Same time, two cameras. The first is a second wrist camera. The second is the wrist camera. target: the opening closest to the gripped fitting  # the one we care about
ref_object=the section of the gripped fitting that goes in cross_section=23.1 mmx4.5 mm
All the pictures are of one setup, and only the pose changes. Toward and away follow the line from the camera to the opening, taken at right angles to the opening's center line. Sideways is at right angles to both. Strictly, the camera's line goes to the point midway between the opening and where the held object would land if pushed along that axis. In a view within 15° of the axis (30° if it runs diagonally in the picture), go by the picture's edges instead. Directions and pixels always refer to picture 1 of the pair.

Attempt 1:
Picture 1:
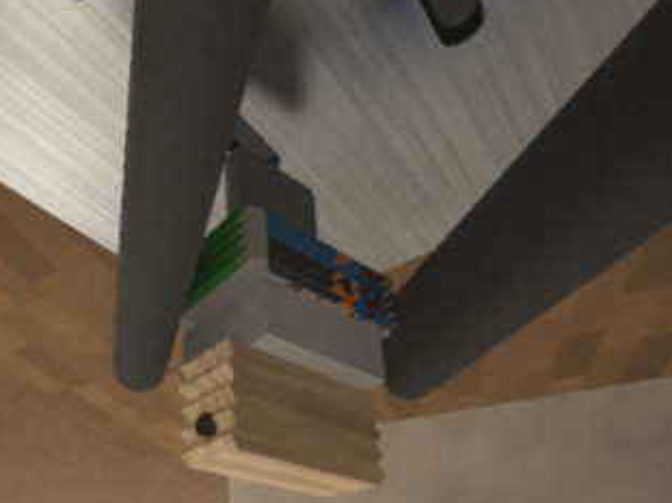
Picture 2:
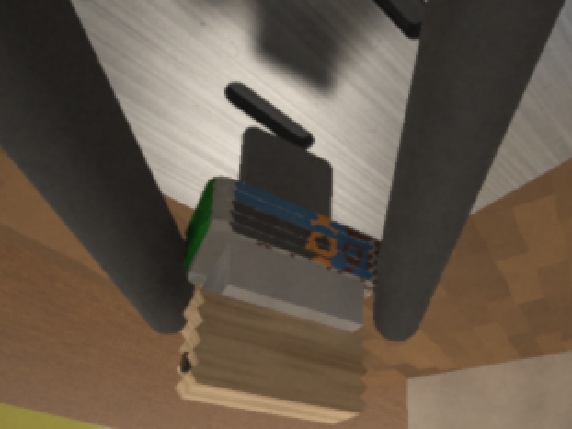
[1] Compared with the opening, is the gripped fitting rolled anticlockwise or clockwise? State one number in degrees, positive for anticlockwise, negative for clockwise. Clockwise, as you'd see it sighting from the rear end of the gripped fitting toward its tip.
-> +11
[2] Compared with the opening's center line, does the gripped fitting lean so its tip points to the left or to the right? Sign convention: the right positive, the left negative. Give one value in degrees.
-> 0
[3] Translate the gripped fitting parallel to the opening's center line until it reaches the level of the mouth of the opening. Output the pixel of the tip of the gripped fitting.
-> (268, 129)
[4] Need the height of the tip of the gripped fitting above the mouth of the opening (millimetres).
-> 11.6 mm

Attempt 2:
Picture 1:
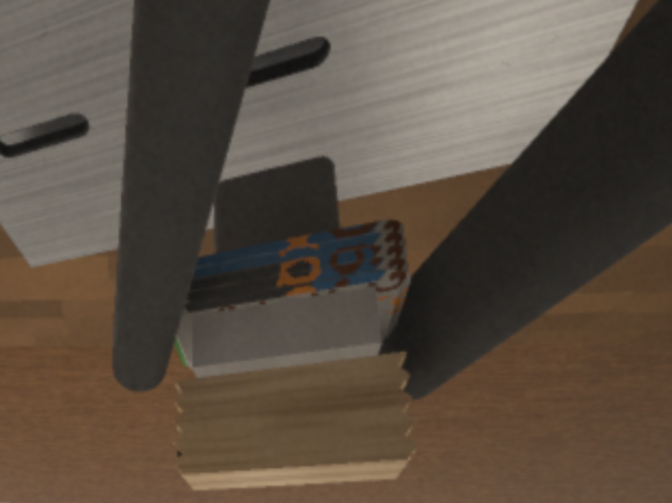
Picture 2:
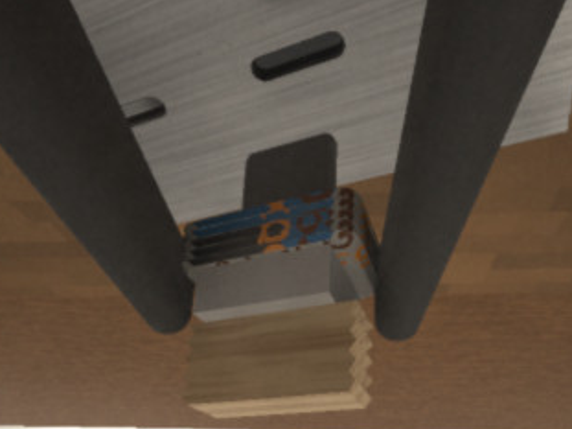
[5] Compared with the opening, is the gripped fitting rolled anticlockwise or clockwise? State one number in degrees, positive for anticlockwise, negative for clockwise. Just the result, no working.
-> 0
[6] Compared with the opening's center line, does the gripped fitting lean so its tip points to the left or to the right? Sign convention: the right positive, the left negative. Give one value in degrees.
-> 0
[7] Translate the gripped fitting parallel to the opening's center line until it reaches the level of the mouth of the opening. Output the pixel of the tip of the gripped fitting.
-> (265, 68)
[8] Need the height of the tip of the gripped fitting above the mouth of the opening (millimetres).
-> 28.0 mm

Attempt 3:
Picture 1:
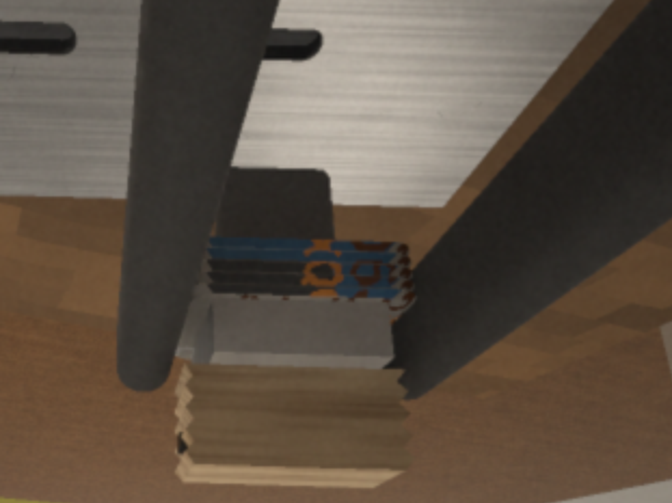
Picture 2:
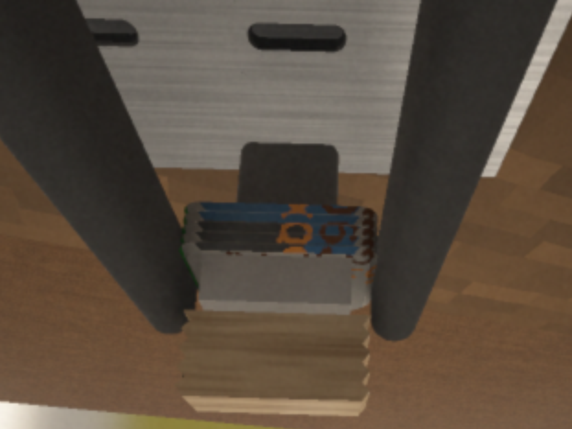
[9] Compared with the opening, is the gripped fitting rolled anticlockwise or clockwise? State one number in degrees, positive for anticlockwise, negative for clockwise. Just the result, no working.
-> 0
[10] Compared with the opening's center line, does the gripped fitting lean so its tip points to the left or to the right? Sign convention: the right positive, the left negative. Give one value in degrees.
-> 0
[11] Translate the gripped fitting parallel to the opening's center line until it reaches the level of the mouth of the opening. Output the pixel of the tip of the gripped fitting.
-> (263, 44)
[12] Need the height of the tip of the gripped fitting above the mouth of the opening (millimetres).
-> 34.5 mm

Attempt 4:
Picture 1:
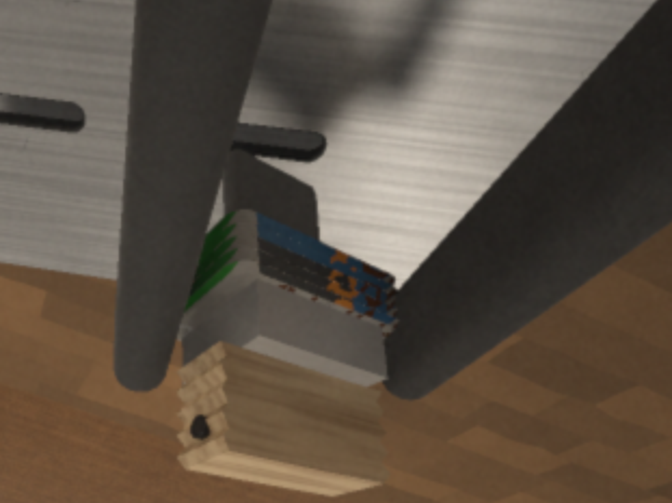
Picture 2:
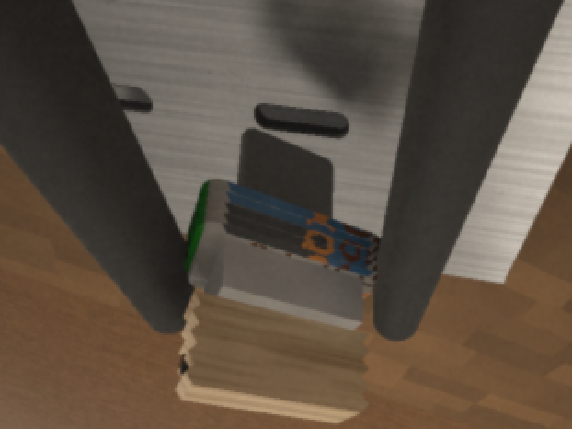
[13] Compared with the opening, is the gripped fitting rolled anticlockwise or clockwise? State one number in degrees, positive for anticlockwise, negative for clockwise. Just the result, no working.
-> -28
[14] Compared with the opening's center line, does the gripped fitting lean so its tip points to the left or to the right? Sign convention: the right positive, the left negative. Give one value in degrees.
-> -8
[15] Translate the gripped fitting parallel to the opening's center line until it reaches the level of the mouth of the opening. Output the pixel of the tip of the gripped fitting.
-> (275, 129)
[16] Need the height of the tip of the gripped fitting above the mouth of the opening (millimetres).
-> 15.7 mm

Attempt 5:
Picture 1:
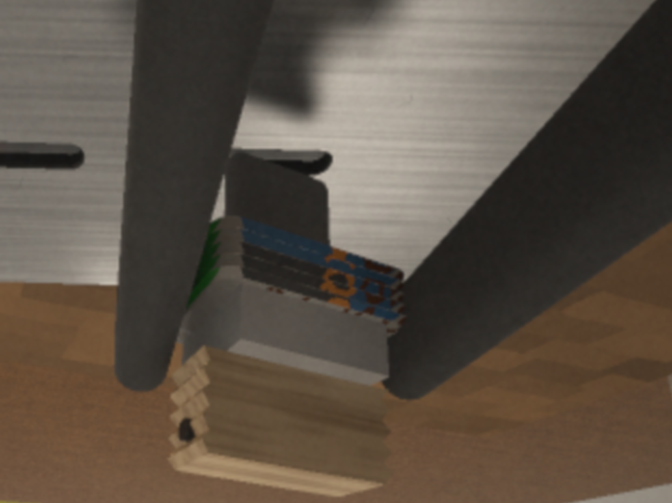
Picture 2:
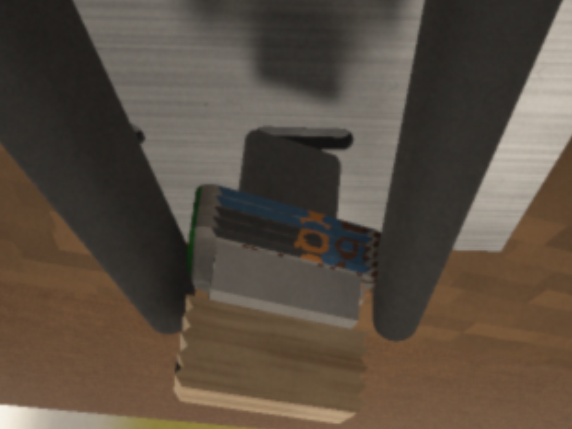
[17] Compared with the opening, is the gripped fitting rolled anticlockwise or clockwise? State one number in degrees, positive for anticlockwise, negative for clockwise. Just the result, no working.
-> -18
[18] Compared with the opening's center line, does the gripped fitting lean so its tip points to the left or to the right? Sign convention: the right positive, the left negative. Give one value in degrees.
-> +2
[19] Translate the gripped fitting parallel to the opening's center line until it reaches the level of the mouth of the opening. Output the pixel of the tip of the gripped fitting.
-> (275, 137)
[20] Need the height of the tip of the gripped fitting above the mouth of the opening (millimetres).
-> 9.4 mm

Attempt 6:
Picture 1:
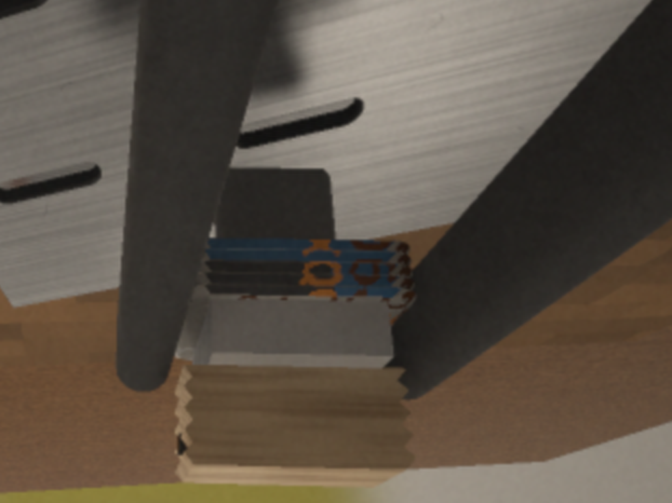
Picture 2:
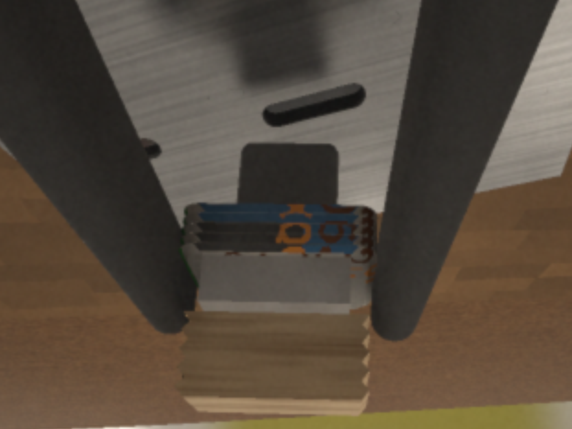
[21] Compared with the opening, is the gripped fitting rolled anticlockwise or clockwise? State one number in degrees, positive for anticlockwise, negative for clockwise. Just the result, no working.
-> -11
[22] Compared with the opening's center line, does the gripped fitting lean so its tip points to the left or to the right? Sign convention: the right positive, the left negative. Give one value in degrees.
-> +5
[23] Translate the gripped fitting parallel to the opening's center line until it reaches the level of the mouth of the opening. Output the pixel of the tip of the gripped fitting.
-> (264, 133)
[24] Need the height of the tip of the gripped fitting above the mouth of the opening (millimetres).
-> 10.4 mm
